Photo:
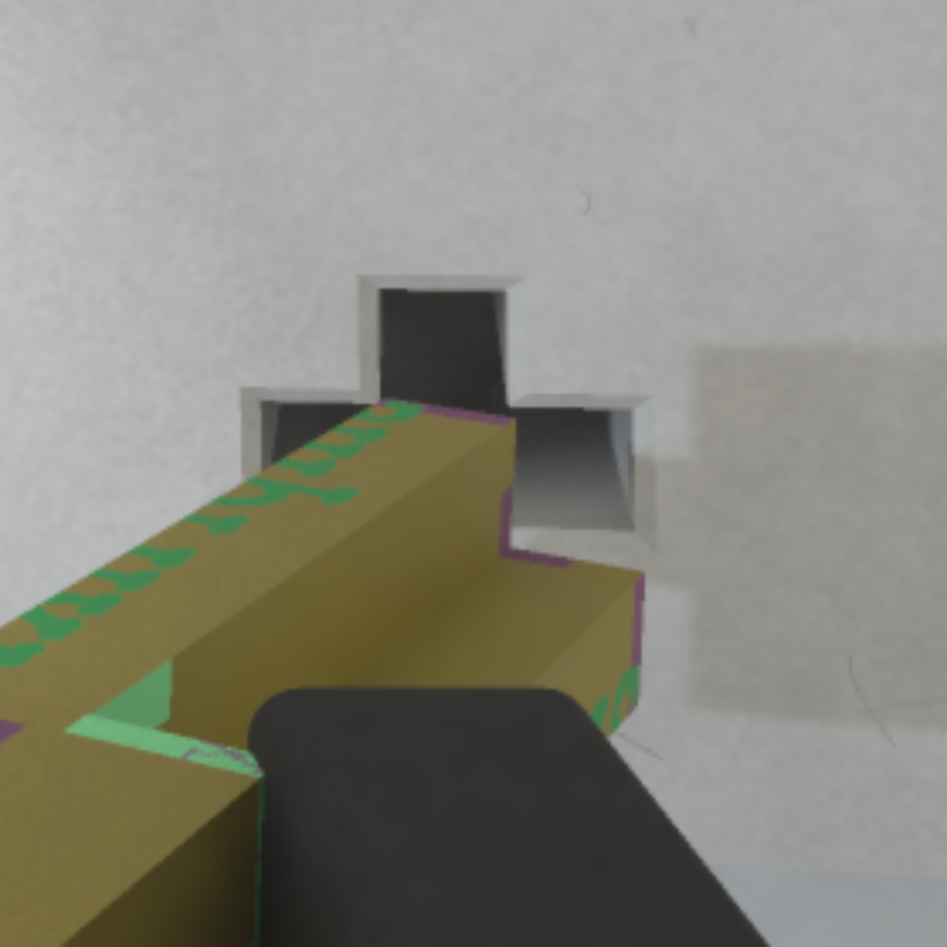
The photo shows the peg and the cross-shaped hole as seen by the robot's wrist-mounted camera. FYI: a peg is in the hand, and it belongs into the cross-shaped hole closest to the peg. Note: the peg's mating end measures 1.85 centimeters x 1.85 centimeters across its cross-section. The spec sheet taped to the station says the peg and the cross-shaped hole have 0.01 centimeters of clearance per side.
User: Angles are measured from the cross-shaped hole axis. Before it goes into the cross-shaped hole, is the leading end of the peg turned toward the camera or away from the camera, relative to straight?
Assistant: away

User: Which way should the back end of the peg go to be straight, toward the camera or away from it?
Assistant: Away from the camera, by 4°.

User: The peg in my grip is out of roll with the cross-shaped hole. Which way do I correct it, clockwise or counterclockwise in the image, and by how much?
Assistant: Counterclockwise, by 3°.

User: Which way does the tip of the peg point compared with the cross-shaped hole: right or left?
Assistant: Right

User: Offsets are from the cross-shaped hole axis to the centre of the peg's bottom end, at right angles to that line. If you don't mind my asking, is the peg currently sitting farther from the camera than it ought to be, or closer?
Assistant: farther
